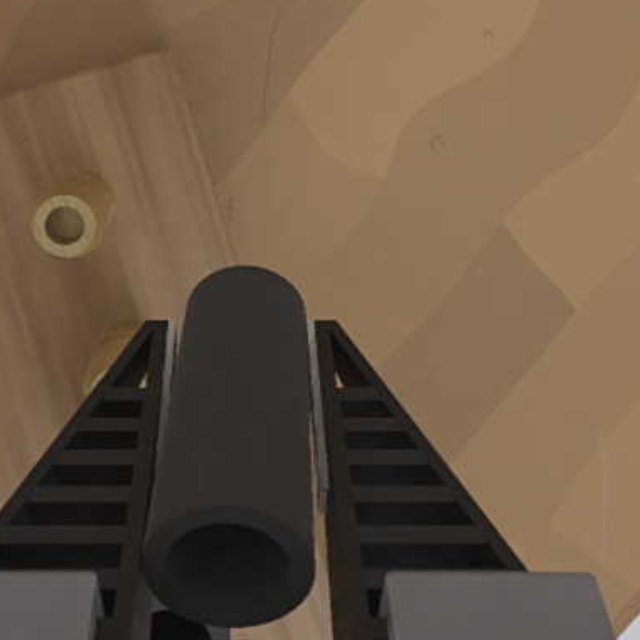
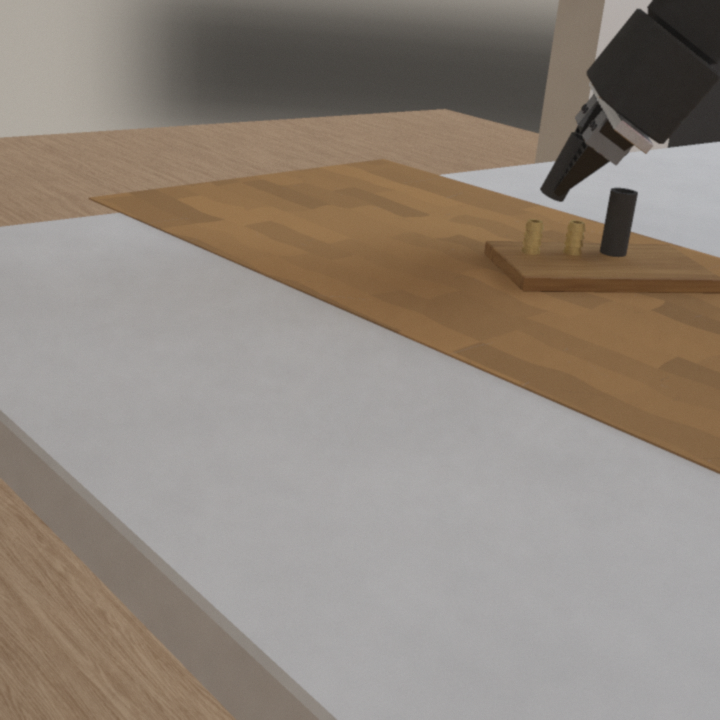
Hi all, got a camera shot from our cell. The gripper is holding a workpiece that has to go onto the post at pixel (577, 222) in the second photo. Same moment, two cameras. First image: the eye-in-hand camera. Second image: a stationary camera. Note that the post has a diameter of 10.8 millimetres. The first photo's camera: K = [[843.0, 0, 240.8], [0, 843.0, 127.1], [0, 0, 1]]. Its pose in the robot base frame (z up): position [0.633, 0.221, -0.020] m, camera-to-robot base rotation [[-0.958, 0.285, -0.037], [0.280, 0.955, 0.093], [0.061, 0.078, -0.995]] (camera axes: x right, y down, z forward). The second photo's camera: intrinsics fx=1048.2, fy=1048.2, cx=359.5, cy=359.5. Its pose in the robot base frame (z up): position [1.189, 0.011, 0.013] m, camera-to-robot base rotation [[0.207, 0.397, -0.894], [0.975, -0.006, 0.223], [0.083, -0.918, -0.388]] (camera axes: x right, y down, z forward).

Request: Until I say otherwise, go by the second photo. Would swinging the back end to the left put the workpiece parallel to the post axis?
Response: Yes
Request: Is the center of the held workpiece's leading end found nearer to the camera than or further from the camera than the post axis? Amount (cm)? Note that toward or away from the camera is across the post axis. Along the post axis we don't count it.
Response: 1.5 cm further
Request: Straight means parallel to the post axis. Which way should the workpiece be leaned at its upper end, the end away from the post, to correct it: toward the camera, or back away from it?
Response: Back away from it
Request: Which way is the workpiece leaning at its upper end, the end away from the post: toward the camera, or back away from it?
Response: Toward the camera
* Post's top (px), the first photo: (119, 397)
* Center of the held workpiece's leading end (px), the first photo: (245, 314)
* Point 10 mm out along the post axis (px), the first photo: (112, 428)
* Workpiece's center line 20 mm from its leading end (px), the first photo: (237, 430)
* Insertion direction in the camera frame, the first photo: [-0.06, -0.08, 1.00]
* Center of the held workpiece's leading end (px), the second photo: (551, 195)
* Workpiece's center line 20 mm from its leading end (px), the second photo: (568, 164)
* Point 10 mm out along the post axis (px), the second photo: (580, 204)
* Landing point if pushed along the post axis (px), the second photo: (548, 212)
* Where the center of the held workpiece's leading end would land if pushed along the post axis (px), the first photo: (241, 293)
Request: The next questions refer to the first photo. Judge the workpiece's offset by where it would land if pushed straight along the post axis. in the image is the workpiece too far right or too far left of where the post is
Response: too far right
